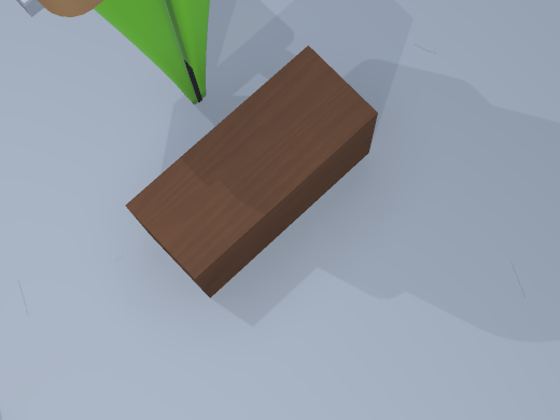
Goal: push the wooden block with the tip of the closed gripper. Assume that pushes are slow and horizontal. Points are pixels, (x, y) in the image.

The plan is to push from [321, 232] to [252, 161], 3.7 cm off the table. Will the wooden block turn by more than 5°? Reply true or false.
false
